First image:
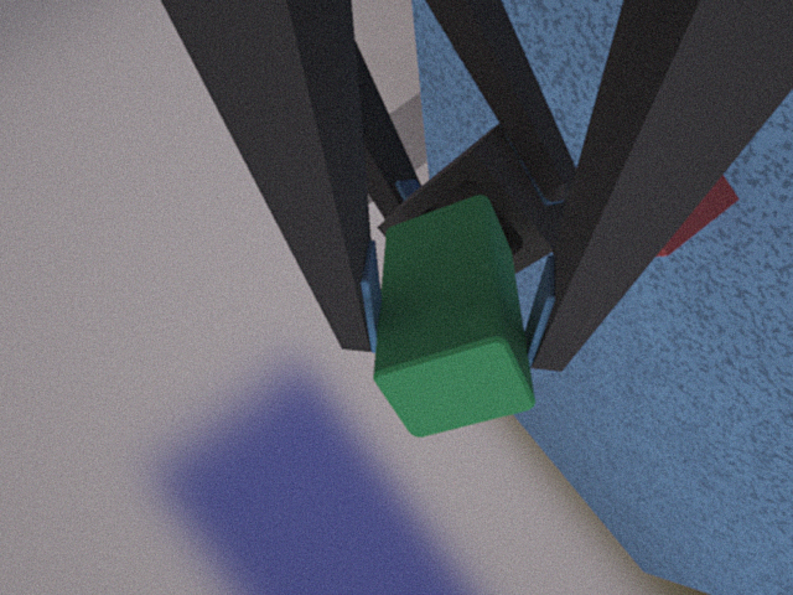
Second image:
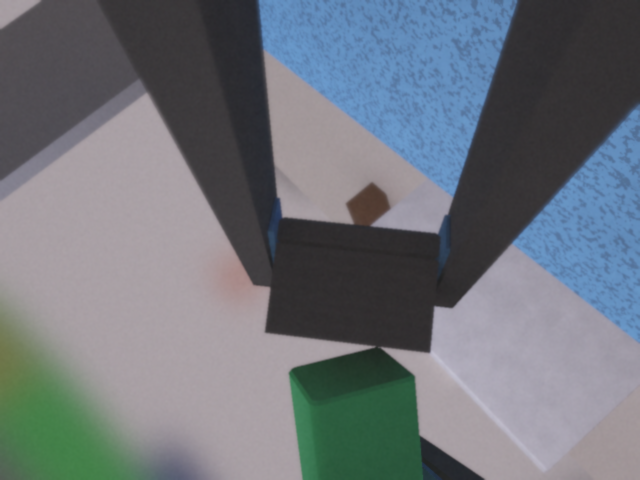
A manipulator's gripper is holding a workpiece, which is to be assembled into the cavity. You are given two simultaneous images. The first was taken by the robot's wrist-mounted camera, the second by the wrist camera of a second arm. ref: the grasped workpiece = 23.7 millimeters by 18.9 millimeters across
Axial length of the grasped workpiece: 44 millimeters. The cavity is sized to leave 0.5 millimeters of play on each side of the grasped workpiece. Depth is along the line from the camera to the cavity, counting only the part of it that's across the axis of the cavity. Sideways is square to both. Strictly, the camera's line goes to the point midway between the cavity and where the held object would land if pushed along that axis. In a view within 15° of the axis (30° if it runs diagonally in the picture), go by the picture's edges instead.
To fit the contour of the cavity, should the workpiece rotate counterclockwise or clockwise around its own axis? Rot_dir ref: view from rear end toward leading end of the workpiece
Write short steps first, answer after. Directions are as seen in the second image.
Across its leading end, its midline runs from (300, 384) to (395, 359)
Matched to the cavity, that would run from (298, 375) to (400, 367)
So it's rolled about 22° clockwise
Final answer: Counterclockwise
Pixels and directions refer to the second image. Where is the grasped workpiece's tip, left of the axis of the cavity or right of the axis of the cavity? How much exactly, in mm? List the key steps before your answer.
Leading end at (349, 371), cavity at (346, 340)
Gap along the axis ≈ 6.6 mm
Pushed straight in, it lands at (352, 341)
Its miss has a component of 5.9 px right
Scale that way ≈ 4.53 px/mm
Offset = 5.9 / 4.53 = 1.3 mm
Final answer: Right, 1.3 mm
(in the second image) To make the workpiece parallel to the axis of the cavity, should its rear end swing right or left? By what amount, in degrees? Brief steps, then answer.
Leading end at (349, 371)
20 mm back along its center line: (357, 452)
If it were straight, that would be at (339, 466)
The difference has a component of 17.8 px right
At about 4.58 px/mm, that's 17.8 / 4.58 = 3.9 mm
Its rear end leans asin(3.9 / 20) = 11° that way, so its leading end points left
Final answer: Left, 11°
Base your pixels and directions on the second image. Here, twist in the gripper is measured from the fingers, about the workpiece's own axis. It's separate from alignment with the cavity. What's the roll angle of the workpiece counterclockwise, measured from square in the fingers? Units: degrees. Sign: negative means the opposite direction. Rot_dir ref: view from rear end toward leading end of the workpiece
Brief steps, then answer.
Across its leading end, its midline runs from (300, 384) to (395, 359)
Square in the fingers, that would run from (312, 392) to (381, 353)
So it's rolled about 25° counterclockwise
Final answer: 25
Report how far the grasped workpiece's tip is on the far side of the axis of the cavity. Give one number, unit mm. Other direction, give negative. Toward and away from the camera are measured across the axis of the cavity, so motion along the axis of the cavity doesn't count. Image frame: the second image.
-1.6
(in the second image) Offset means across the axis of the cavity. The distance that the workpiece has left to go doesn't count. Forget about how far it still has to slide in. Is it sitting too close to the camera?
Yes
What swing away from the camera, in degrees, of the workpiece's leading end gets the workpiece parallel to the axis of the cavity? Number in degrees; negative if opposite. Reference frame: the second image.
21
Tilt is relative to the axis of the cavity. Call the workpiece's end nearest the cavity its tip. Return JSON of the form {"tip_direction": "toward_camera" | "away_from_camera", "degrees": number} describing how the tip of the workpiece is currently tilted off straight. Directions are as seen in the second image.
{"tip_direction": "toward_camera", "degrees": 21}
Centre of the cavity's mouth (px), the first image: (460, 238)
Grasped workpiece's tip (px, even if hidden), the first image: (449, 243)
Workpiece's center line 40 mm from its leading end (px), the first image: (454, 375)
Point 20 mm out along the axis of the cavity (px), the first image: (426, 280)
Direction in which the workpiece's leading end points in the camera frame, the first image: [0.05, -0.64, 0.77]
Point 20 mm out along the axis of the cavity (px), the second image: (336, 432)
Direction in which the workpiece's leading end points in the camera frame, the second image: [-0.11, -0.97, -0.21]
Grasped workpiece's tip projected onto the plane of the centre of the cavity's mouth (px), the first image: (459, 230)
